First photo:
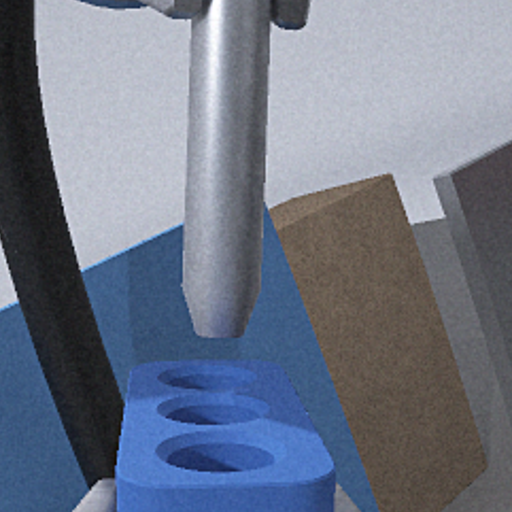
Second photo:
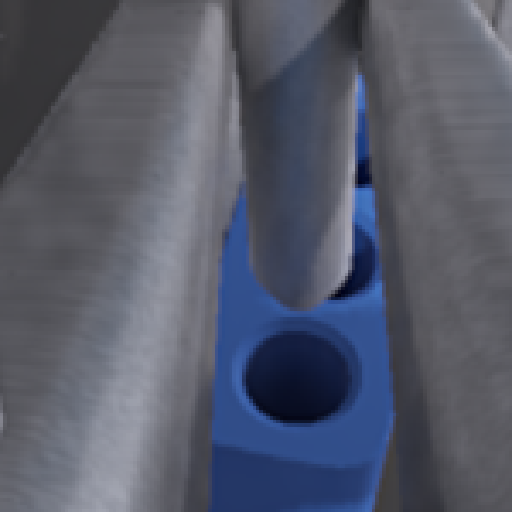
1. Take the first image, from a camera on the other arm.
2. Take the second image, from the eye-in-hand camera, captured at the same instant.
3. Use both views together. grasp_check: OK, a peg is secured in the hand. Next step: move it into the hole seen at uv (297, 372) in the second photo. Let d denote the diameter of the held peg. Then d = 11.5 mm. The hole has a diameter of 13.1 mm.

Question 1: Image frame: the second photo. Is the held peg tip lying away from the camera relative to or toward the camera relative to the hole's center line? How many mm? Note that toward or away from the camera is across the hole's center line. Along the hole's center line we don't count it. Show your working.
The second photo: leading end at (300, 285), hole at (297, 372)
The first photo: leading end at (219, 334), hole at (207, 376)
Let g be the gap along the axis, d the offset away from the second photo's camera, and s the offset to the right in the second photo
s ≈ -0.5 mm
In the second photo it looks 10.5 mm out along the axis: 0.45 g + 0.89 d = 10.5
In the first photo it looks 6.2 mm out along the axis: 0.97 g - 0.24 d - 0.04 s = 6.2
Solving: g = 8.3 mm, d = 7.6 mm
Final answer: Away, 7.6 mm
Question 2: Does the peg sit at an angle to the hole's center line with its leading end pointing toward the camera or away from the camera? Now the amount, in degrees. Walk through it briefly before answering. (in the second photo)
If it were straight, the peg would be seen about 30° from end-on
It's seen about 27° from end-on
Its rear end leans 30 - 27 = 3° toward the camera, so its leading end points away from the camera
Final answer: Away, 3°
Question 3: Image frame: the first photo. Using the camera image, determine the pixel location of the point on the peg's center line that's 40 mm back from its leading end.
(229, 61)
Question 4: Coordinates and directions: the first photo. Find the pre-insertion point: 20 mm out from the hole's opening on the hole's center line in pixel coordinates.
(206, 249)
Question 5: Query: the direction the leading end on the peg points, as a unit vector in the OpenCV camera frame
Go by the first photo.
[-0.04, 0.98, 0.17]
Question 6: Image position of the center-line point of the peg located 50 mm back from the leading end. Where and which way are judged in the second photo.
(296, 32)
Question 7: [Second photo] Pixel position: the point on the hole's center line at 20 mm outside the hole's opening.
(304, 291)
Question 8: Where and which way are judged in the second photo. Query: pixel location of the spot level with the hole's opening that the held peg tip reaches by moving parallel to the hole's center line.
(297, 318)
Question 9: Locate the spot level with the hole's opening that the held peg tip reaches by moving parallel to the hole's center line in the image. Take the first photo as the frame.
(219, 388)
